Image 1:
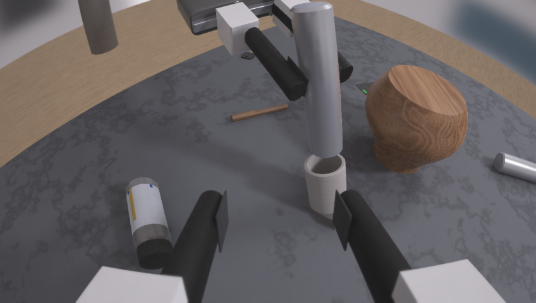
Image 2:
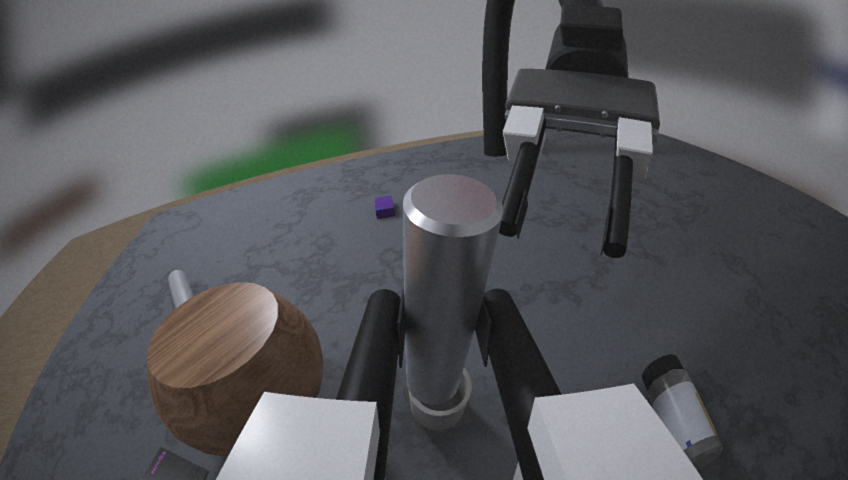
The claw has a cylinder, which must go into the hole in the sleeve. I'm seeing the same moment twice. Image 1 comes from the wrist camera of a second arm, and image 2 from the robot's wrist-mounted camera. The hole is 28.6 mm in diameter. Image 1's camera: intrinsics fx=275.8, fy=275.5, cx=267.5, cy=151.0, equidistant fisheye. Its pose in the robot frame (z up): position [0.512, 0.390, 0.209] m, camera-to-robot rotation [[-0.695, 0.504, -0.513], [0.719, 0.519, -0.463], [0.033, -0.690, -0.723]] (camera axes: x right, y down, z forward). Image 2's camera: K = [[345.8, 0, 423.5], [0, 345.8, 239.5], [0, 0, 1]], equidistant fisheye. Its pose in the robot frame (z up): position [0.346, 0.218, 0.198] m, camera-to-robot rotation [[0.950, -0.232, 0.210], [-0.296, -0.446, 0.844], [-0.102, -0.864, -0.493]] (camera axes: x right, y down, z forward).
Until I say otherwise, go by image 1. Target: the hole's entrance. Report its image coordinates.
(324, 162)
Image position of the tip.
(326, 148)
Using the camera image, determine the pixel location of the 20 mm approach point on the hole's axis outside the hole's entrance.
(322, 142)
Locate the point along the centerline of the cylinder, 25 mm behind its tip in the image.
(324, 122)
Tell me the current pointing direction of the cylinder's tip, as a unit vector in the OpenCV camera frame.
[0.19, 0.77, 0.61]
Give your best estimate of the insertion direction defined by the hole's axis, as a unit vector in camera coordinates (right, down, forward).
[0.20, 0.82, 0.53]
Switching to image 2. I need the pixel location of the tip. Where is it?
(432, 382)
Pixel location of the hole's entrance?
(440, 385)
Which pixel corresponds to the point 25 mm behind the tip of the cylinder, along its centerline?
(435, 359)
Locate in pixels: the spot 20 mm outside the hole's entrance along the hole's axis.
(442, 373)
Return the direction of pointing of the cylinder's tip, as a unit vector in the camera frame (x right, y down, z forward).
[-0.03, 0.74, 0.68]
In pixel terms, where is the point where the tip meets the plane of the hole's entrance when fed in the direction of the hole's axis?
(432, 388)
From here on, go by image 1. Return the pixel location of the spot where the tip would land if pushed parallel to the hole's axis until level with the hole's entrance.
(327, 159)
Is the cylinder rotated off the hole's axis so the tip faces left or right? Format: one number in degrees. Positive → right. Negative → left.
-1.4
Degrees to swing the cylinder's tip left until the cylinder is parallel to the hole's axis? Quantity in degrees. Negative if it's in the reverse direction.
-1.4
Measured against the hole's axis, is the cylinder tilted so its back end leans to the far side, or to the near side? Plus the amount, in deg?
near side, 5.4 deg
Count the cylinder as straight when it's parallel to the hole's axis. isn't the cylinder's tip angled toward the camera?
no
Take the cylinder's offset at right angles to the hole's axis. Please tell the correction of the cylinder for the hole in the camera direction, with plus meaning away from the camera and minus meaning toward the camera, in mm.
-3.6 mm
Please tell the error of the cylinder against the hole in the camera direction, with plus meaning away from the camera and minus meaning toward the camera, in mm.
+3.6 mm
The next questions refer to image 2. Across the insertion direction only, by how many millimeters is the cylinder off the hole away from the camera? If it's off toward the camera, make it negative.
-2.0 mm
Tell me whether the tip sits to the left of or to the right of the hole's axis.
left
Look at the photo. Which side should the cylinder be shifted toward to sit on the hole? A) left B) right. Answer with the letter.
B
